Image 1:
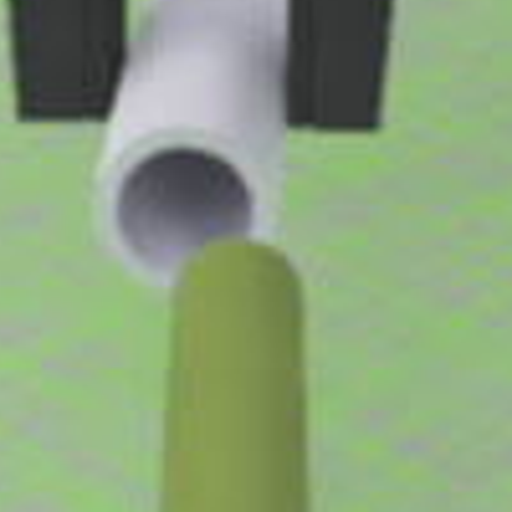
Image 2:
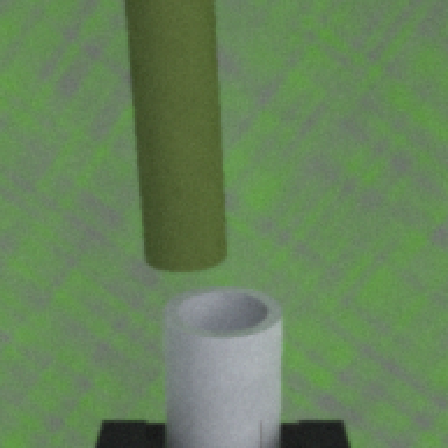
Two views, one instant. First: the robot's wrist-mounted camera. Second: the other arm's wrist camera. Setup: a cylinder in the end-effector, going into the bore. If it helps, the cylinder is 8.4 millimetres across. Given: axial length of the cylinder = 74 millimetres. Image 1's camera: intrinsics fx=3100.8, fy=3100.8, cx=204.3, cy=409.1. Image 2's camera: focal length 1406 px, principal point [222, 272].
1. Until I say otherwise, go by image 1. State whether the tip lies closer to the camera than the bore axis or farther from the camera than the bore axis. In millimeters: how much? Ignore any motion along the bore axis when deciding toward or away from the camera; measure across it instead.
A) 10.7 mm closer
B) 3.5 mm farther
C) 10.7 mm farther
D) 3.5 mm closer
B
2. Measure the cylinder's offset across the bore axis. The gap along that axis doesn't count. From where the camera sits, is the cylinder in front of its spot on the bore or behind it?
behind
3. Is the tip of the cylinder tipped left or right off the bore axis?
left
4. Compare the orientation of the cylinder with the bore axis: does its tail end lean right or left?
right
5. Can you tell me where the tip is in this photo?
[237, 298]
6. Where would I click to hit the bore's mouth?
[185, 211]
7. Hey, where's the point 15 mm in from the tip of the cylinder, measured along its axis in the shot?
[236, 402]
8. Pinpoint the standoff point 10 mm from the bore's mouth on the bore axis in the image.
[173, 274]
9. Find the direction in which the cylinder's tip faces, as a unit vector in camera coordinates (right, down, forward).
[0.02, -0.45, 0.89]
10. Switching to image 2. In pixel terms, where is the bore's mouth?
[222, 311]
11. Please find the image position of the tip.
[186, 255]
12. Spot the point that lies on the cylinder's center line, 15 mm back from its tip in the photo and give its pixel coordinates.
[177, 115]
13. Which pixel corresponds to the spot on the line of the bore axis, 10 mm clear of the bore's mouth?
[222, 219]
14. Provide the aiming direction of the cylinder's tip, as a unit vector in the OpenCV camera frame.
[0.05, 0.91, 0.41]
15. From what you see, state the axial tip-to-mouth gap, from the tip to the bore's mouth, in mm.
4.3
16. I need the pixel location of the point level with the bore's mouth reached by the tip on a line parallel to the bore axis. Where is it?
[186, 293]
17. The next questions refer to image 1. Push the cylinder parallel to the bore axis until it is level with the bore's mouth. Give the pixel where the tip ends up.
[241, 270]
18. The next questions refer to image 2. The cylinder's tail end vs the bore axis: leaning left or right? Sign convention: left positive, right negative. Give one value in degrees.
3
